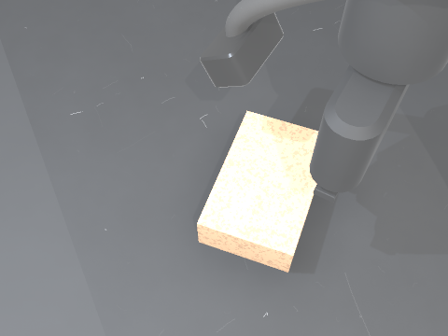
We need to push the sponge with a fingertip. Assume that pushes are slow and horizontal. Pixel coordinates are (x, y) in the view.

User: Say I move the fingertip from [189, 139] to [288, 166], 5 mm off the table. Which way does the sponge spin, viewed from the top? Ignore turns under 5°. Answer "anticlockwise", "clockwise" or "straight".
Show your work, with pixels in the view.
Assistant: In the view, it goes mostly right.
The center of mass is at [266, 187]. Projected to the push's height, it's at [265, 194].
The push's line passes above the center of mass.
Pushing right, above the center of mass, turns it clockwise.
Answer: clockwise
